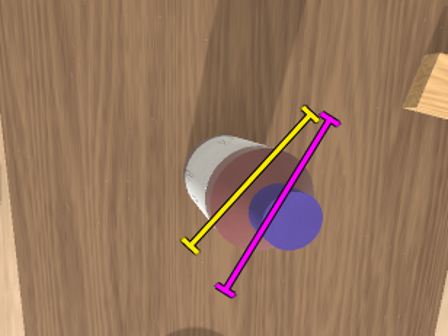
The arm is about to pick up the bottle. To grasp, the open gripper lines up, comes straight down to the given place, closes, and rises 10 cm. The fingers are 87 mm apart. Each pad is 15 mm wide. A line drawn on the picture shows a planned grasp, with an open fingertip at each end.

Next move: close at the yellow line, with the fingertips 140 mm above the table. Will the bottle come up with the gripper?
No
